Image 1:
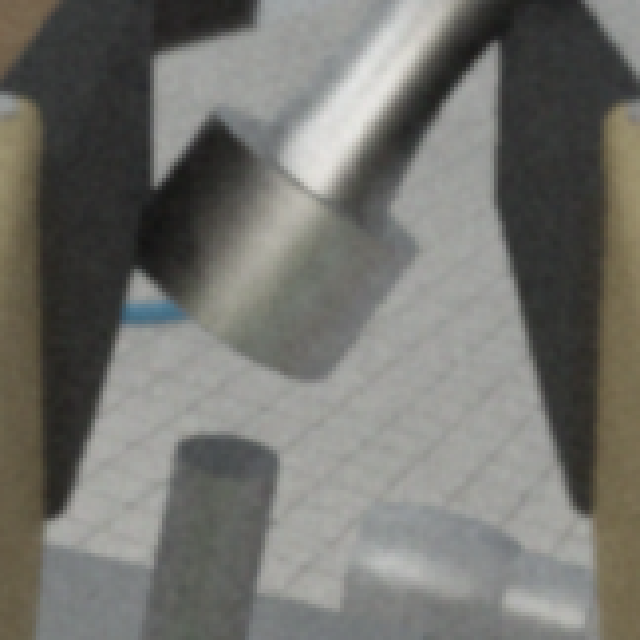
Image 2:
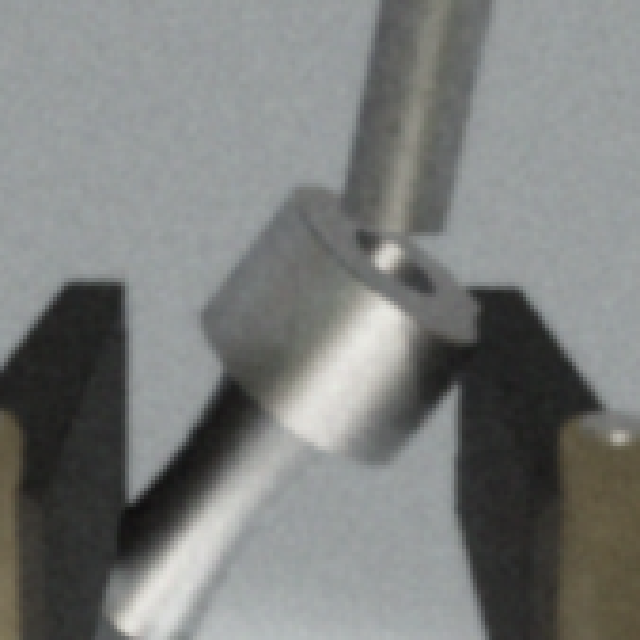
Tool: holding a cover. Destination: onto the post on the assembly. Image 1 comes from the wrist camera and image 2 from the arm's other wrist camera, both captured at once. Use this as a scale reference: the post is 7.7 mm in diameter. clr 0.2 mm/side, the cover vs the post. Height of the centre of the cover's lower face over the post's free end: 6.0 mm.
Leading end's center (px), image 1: [223, 307]
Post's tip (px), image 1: [228, 455]
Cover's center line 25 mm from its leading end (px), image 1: [413, 46]
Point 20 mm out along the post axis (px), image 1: [277, 191]
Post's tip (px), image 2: [392, 220]
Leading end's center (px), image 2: [395, 262]
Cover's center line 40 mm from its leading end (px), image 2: [107, 630]
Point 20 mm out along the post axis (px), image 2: [338, 486]
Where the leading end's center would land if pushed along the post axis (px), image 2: [410, 187]
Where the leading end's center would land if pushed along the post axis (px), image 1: [210, 379]
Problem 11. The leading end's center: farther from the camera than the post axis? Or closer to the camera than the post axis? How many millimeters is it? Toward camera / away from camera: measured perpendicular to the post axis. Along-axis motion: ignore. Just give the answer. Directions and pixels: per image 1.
Farther, 13.4 mm
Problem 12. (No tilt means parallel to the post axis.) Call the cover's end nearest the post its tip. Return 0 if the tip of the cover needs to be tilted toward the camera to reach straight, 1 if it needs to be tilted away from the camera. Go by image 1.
1
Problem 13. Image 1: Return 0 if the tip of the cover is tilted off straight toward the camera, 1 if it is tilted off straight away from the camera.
0
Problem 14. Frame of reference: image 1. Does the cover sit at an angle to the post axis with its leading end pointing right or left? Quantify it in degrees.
Left, 25 degrees
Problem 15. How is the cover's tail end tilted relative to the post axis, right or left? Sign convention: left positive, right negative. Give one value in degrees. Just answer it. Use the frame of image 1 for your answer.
-25
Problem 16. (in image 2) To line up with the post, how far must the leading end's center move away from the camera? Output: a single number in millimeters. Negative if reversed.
-13.6
